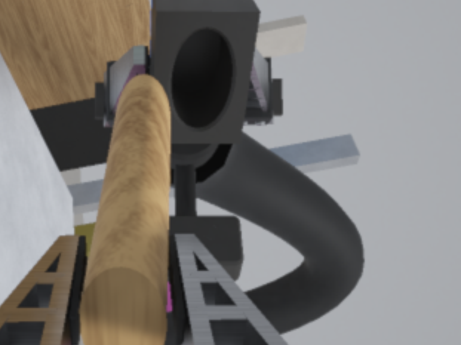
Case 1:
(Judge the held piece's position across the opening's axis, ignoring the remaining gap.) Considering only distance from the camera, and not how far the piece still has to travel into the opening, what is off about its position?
It is too close to the camera
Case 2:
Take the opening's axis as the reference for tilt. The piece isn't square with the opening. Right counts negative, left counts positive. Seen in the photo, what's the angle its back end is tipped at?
4°
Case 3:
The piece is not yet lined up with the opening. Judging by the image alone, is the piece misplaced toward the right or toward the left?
Toward the left
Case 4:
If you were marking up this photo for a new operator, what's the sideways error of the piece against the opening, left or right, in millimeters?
Left, 19.8 mm
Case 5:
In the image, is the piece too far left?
Yes
